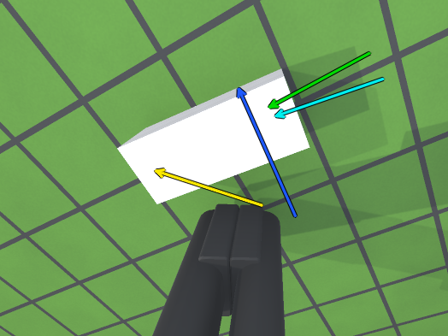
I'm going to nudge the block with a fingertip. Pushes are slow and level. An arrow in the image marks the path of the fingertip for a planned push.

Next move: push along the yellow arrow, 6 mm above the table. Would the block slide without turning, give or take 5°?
No.
